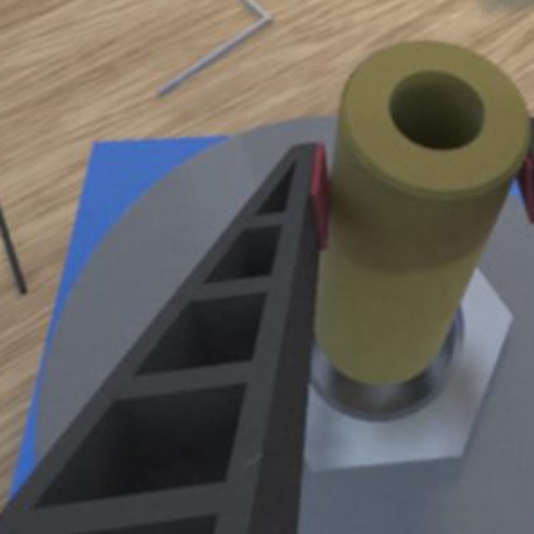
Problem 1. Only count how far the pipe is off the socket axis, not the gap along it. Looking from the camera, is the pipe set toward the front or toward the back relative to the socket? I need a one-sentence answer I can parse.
It is set toward the back.

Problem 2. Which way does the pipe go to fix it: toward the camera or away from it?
Toward the camera, 2.3 mm.

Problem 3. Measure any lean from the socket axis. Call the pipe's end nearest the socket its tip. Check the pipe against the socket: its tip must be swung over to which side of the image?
Right

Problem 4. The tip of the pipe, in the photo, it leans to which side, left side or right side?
left

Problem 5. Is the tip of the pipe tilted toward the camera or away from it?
toward

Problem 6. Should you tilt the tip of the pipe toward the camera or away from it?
away
